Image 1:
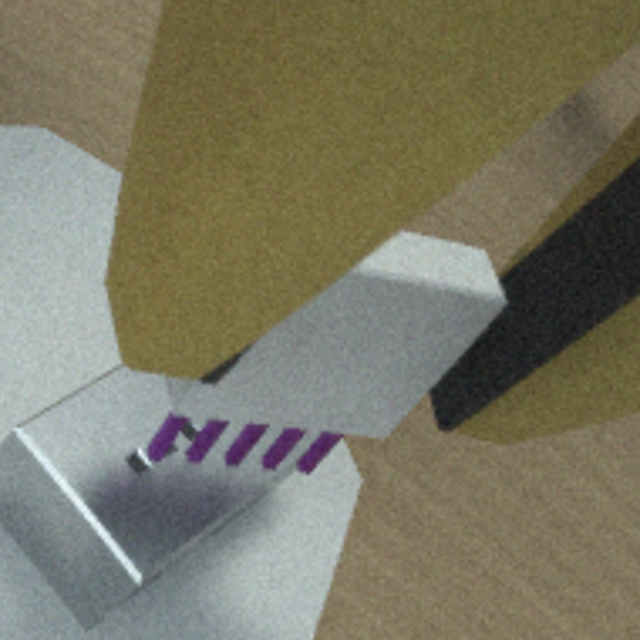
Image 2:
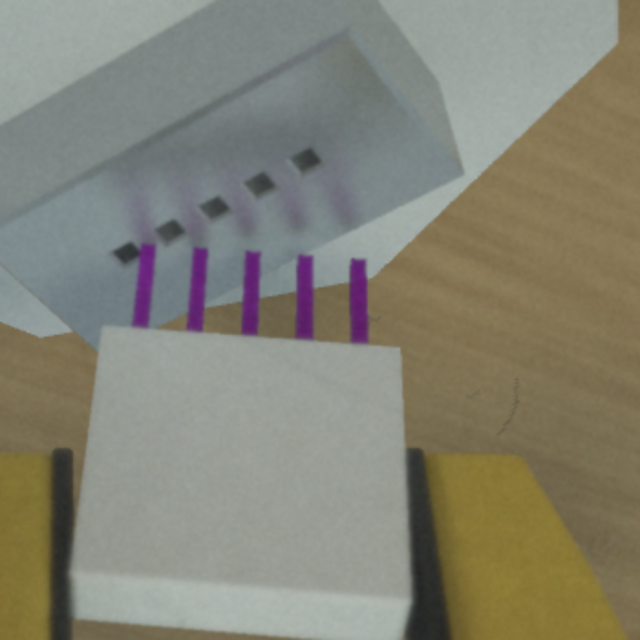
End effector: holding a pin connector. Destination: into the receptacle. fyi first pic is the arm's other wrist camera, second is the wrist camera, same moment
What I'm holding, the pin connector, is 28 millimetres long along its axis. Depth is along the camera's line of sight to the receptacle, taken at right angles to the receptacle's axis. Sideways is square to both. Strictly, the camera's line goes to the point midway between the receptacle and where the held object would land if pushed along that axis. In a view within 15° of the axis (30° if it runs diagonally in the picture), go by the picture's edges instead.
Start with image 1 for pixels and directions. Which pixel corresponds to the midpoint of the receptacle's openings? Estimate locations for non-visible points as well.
(189, 428)
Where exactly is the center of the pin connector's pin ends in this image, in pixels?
(230, 461)
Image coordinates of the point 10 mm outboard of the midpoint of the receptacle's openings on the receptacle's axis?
(249, 363)
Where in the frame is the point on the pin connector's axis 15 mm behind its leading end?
(308, 358)
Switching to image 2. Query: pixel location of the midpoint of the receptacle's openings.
(214, 210)
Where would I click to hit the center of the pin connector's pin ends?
(252, 256)
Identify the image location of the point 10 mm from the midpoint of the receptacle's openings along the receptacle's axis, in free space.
(228, 321)
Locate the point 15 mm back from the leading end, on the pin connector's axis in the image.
(244, 432)
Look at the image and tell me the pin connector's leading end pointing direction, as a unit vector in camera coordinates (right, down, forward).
[0.10, -0.70, 0.70]
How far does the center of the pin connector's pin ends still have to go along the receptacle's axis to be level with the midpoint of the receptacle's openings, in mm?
1 mm
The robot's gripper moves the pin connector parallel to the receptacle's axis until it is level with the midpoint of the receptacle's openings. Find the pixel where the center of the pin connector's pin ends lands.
(251, 244)
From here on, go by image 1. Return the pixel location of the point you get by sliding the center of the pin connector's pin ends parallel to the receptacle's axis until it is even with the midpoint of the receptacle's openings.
(223, 467)
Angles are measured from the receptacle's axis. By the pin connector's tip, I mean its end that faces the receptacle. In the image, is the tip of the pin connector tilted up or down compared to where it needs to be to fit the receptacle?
down
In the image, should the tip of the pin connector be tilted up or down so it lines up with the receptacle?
up
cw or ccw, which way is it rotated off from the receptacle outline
cw
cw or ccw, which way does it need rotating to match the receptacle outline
ccw
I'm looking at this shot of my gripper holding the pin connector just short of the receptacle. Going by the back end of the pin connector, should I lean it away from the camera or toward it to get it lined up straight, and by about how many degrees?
Away from the camera, 6°
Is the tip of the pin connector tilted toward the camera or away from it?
away
